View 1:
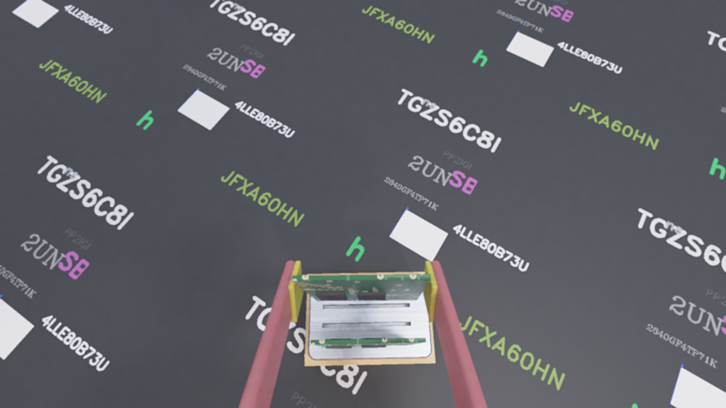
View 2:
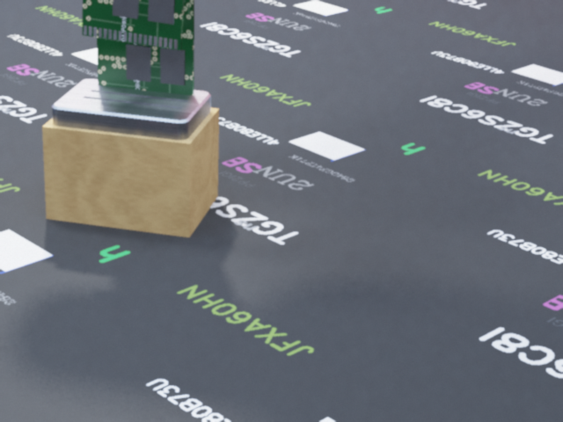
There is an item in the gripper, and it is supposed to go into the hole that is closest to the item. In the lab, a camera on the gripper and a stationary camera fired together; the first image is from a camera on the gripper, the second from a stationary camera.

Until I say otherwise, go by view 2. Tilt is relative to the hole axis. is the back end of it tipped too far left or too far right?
right
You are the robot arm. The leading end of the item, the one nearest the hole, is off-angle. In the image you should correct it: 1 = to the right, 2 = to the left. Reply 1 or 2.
1
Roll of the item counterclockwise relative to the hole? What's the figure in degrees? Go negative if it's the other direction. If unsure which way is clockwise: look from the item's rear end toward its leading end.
-1
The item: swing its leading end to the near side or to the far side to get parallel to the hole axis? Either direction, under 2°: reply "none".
none
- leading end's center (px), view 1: [366, 298]
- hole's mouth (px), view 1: [366, 305]
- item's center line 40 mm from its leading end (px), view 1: [361, 281]
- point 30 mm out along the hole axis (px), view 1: [367, 296]
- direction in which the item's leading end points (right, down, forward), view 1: [0.04, 0.36, 0.93]
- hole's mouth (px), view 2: [132, 102]
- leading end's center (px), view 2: [131, 42]
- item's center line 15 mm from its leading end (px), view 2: [132, 3]
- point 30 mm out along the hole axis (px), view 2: [131, 26]
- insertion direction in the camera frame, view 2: [-0.04, 0.91, 0.41]
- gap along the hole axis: 23.9 mm
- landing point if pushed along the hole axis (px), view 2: [132, 102]
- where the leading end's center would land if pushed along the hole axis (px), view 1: [366, 305]
